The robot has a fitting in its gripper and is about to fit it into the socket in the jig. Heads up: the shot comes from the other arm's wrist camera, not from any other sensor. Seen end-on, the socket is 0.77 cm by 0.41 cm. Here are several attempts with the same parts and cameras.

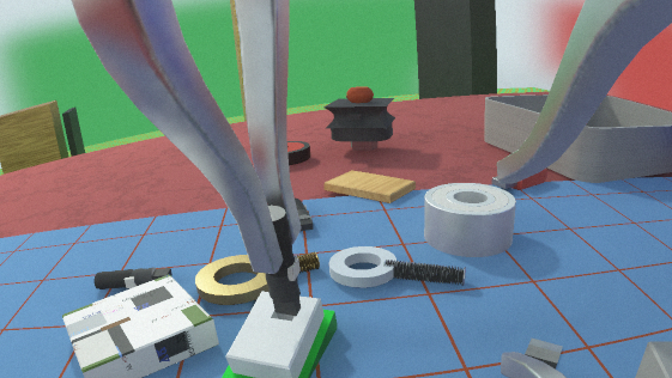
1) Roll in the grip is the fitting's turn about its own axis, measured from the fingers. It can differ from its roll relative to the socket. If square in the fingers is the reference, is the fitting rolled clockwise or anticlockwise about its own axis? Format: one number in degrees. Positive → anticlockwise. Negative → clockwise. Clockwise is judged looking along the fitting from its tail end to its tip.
0.0
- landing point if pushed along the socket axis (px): x=291, y=322

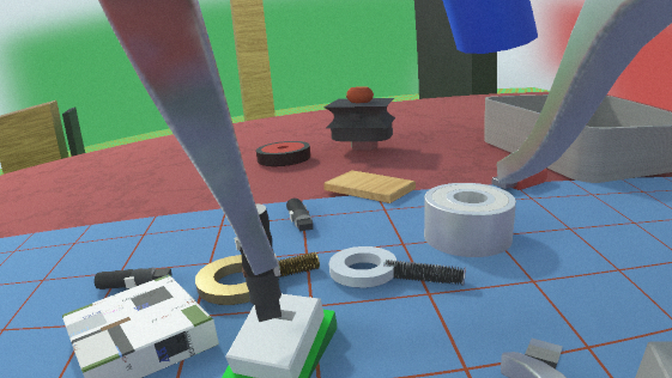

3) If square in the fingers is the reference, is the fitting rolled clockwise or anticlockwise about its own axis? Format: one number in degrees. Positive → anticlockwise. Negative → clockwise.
-0.8
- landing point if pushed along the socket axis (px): x=274, y=330

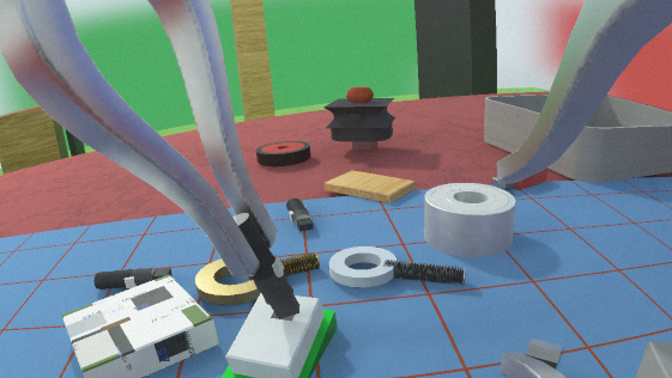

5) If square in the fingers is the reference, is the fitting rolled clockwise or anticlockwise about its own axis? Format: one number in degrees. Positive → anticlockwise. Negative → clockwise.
19.0
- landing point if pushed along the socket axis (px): x=291, y=317
